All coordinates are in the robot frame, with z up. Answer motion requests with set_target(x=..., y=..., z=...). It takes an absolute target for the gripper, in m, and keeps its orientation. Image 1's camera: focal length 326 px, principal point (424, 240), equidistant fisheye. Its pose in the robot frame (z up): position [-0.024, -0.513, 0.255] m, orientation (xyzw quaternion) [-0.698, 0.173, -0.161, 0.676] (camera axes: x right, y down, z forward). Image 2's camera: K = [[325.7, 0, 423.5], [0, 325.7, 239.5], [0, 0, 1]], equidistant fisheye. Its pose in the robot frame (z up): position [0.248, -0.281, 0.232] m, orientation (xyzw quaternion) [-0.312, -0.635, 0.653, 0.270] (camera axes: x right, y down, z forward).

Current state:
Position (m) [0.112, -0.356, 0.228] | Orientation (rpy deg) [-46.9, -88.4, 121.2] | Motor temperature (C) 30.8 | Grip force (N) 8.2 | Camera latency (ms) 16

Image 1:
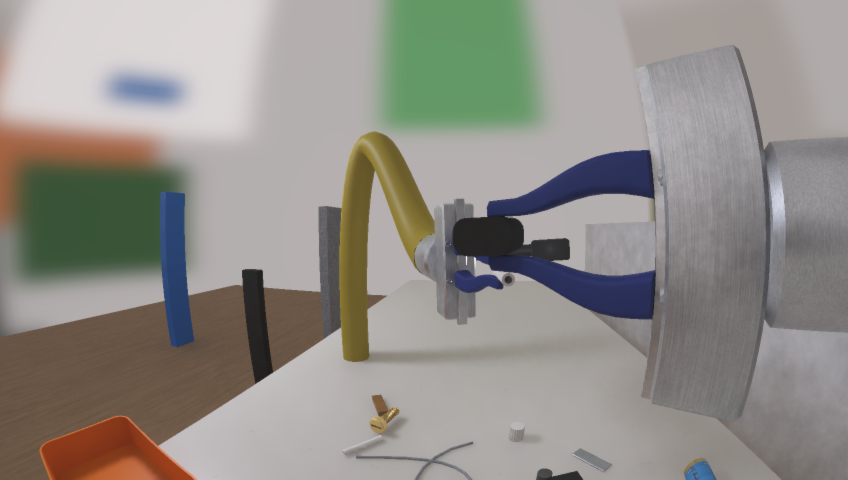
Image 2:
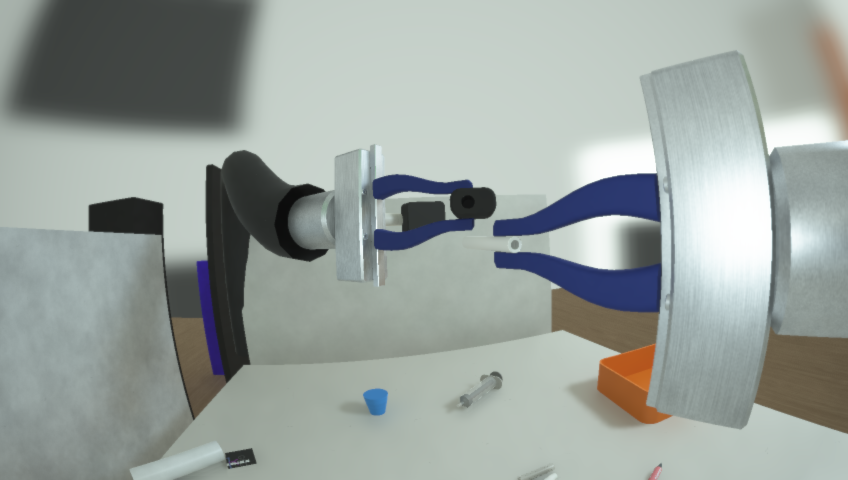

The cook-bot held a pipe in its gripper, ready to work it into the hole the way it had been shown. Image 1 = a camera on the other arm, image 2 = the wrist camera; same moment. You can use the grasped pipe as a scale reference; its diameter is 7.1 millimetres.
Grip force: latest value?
8.2 N

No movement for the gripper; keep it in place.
set_target(x=0.112, y=-0.356, z=0.228)

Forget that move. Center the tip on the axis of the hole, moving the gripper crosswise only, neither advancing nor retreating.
set_target(x=0.111, y=-0.355, z=0.252)
